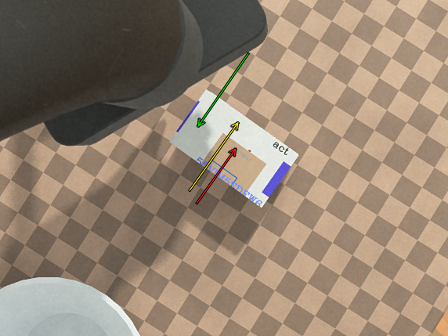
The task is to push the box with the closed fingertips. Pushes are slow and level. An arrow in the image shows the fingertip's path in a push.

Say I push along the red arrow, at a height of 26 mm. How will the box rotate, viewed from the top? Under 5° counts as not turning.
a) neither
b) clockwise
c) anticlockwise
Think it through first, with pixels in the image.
The push goes from [196, 203] to [235, 149].
In the image, it goes mostly up.
The center of mass is at [236, 147].
The push's line passes through the center of mass.
Pushing up, through the center of mass, slides it with almost no turn.
Answer: a
